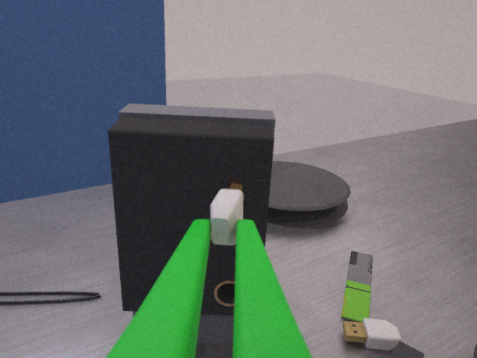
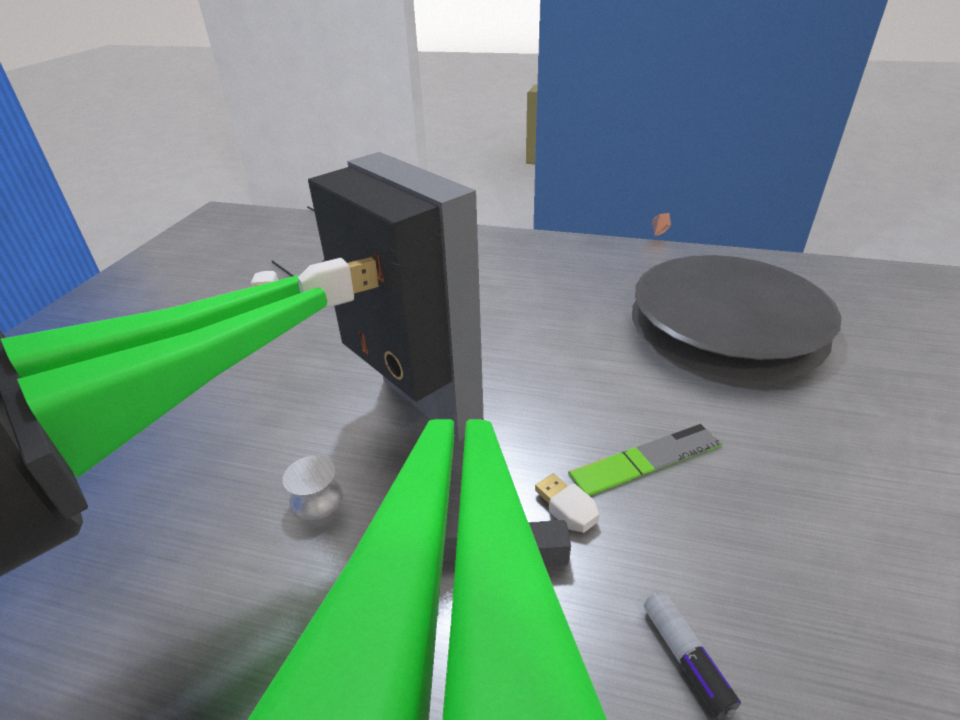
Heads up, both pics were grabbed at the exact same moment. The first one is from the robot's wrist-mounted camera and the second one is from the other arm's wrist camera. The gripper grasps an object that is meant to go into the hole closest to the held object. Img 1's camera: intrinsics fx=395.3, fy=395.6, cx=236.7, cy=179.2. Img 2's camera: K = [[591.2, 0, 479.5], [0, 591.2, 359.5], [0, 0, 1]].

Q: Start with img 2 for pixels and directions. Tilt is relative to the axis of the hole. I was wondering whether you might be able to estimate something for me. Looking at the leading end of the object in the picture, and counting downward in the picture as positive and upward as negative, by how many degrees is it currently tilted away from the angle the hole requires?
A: +7.5°

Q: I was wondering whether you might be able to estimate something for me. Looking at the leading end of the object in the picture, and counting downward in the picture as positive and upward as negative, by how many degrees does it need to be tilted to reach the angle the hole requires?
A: -7.5°

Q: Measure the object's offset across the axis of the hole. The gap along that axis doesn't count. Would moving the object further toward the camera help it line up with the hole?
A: No

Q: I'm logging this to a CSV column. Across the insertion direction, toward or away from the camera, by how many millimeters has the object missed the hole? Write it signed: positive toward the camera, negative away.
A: 1

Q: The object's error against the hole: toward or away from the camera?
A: Toward

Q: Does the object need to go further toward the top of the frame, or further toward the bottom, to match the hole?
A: Further toward the top

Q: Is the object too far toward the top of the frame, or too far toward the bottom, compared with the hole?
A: Too far toward the bottom

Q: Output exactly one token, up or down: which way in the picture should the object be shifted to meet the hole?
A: up

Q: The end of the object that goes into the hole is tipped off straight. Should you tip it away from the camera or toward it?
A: away

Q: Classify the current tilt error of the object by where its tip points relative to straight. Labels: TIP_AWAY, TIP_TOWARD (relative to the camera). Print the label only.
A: TIP_TOWARD
